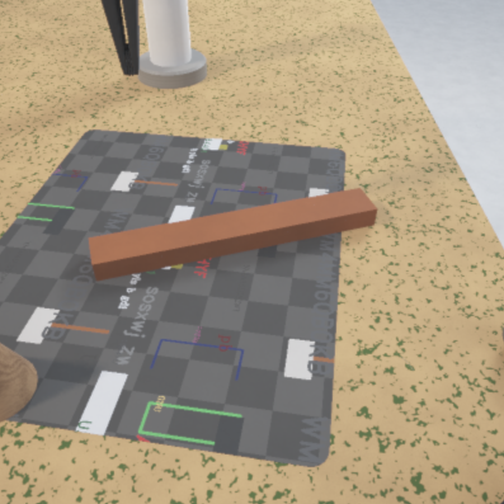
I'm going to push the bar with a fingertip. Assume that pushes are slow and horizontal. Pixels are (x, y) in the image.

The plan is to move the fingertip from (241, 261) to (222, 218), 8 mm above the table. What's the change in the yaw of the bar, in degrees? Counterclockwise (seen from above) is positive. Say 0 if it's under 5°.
-21
